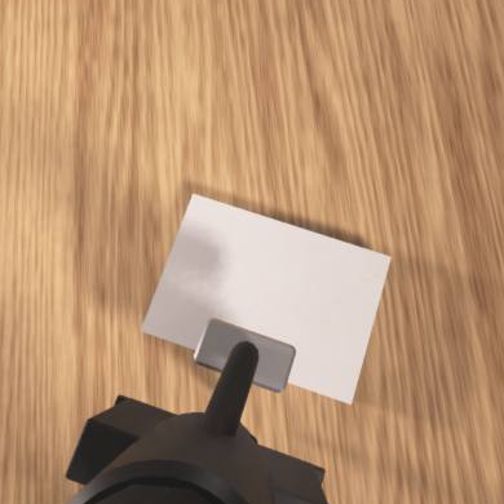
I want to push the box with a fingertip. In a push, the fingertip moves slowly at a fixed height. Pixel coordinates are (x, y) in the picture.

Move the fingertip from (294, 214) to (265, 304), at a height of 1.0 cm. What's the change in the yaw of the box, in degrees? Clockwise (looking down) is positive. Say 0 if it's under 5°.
0
